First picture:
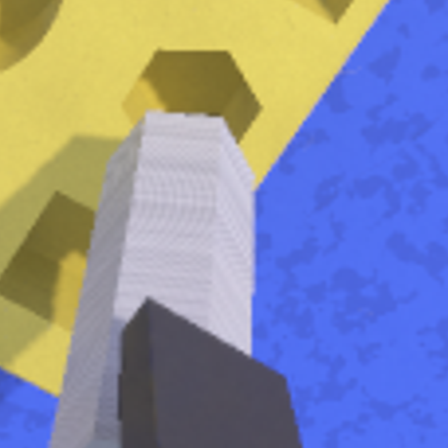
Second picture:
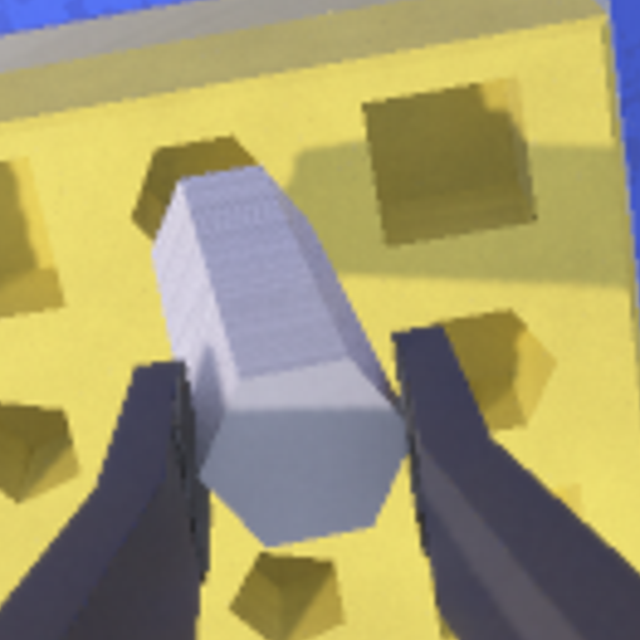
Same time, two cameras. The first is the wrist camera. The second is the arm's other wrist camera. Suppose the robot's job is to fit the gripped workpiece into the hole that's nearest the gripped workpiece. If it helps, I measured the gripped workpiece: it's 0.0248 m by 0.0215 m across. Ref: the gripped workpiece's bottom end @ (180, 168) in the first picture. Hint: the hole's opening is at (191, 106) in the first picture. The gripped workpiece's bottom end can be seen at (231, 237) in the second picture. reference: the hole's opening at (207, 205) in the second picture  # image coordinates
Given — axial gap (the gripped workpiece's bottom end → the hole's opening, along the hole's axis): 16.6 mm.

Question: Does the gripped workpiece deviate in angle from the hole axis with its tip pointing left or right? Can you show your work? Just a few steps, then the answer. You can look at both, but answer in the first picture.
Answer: Tip at (180, 168)
30 mm back along its center line: (167, 283)
If it were straight, that would be at (183, 264)
The difference has a component of 17.0 px left
At about 6.84 px/mm, that's 17.0 / 6.84 = 2.5 mm
Its rear end leans asin(2.5 / 30) = 5° that way, so its tip points right
Answer: right

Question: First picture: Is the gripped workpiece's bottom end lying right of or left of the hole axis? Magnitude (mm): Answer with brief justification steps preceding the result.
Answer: Tip at (180, 168), hole at (191, 106)
Gap along the axis ≈ 16.6 mm
Pushed straight in, it lands at (179, 125)
Its miss has a component of 13.3 px left
Scale that way ≈ 5.56 px/mm
Offset = 13.3 / 5.56 = 2.4 mm
Answer: 2.4 mm left

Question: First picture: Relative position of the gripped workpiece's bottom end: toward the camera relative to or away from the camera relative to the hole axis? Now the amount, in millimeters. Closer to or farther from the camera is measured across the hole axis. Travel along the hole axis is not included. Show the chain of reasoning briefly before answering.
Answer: The first picture: tip at (180, 168), hole at (191, 106)
The second picture: tip at (231, 237), hole at (207, 205)
Let g be the gap along the axis, d the offset away from the first picture's camera, and s the offset to the right in the first picture
s ≈ -2.4 mm
In the first picture it looks 10.2 mm out along the axis: 0.42 g + 0.91 d + 0.01 s = 10.2
In the second picture it looks 4.5 mm out along the axis: 0.34 g - 0.72 d - 0.61 s = 4.5
Solving: g = 16.5 mm, d = 3.6 mm
Answer: 3.6 mm away

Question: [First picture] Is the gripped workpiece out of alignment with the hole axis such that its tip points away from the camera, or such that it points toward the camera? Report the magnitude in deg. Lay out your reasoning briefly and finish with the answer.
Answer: If it were straight, the gripped workpiece would be seen about 27° from end-on
It's seen about 34° from end-on
Its rear end leans 34 - 27 = 7° away from the camera, so its tip points toward the camera
Answer: 7° toward
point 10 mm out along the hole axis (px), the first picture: (192, 131)
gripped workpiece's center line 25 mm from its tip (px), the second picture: (252, 298)
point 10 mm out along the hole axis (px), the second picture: (205, 227)
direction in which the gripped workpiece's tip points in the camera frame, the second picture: [-0.15, -0.35, 0.92]
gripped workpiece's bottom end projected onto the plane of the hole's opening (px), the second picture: (233, 201)

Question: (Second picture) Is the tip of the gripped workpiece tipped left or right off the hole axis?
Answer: left

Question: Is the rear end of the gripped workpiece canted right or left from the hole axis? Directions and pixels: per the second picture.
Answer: right
